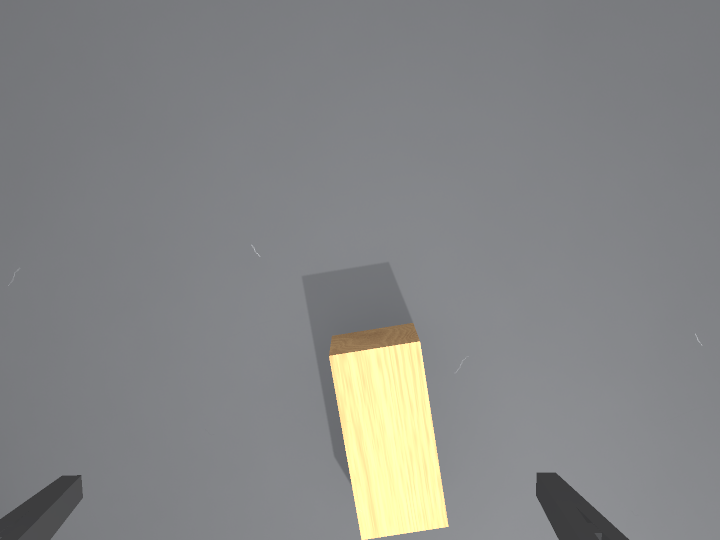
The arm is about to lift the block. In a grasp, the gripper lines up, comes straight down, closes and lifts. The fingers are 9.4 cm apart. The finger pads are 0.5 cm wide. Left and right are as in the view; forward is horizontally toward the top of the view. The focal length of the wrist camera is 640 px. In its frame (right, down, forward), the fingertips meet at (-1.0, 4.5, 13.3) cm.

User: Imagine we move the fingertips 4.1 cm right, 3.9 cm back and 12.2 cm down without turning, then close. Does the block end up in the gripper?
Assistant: Yes.
